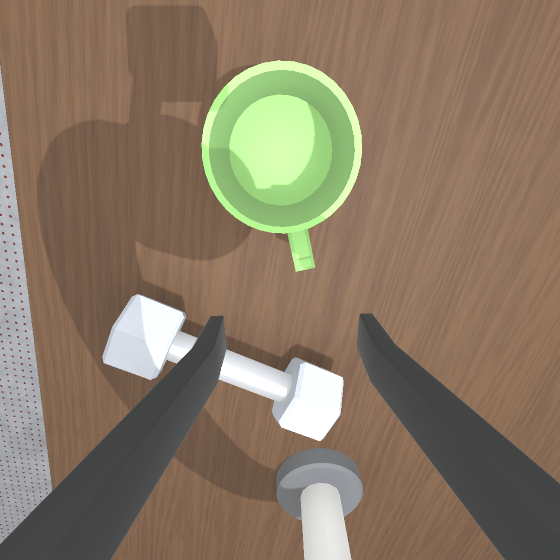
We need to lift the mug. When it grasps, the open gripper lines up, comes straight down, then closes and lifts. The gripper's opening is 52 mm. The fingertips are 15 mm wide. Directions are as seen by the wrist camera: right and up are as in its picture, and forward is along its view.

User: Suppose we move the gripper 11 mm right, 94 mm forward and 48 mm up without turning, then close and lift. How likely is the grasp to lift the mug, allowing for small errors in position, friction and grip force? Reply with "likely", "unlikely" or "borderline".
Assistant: likely

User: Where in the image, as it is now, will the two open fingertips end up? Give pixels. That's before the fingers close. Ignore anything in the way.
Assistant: [264, 239] and [341, 238]

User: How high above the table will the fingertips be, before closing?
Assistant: 31 mm
